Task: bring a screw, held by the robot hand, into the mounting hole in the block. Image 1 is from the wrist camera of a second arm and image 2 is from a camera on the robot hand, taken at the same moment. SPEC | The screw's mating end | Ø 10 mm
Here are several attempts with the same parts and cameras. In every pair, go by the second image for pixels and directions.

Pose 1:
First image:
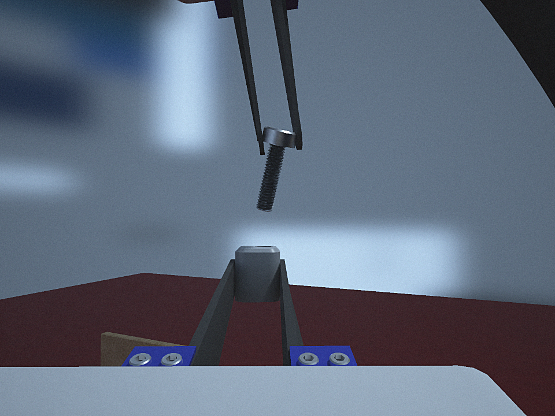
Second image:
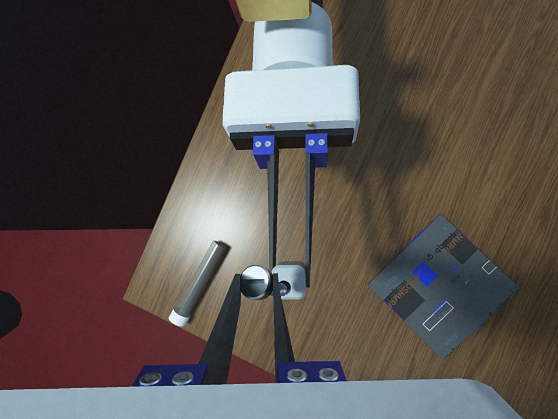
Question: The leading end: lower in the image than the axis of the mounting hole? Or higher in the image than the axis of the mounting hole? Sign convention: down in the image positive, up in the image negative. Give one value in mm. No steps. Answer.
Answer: -2

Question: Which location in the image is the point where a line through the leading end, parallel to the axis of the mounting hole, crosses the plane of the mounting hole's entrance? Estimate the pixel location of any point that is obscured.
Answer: [283, 284]

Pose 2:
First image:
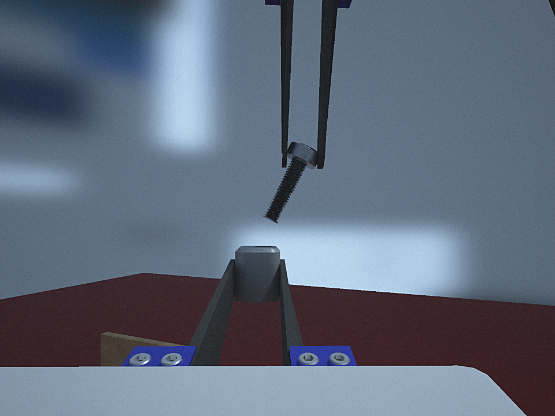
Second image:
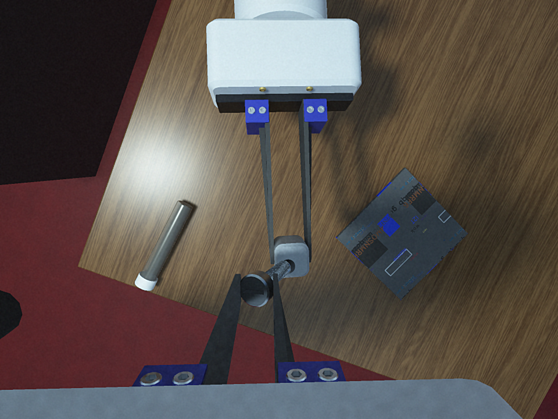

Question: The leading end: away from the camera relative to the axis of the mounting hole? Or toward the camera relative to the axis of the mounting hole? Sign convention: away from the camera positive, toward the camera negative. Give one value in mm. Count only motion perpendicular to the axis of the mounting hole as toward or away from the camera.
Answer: -5

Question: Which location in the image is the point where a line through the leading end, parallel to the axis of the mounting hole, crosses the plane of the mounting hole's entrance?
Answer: [282, 260]

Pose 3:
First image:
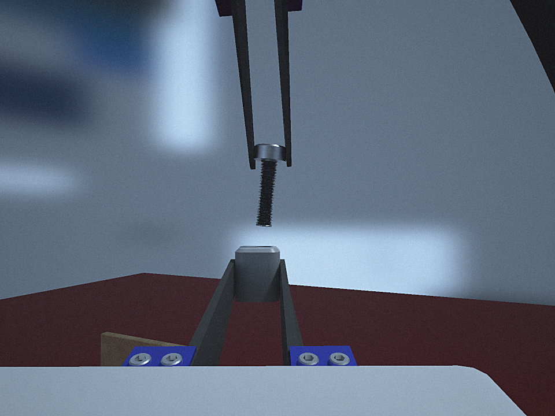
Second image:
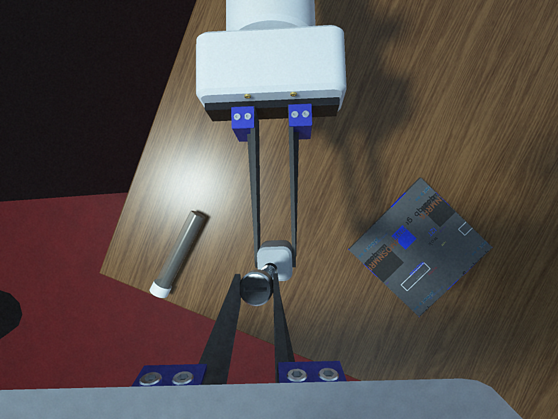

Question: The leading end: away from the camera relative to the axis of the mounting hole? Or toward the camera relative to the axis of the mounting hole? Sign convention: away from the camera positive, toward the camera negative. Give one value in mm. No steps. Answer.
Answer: -2

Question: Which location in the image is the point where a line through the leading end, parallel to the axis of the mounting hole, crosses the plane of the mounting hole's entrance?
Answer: [270, 267]
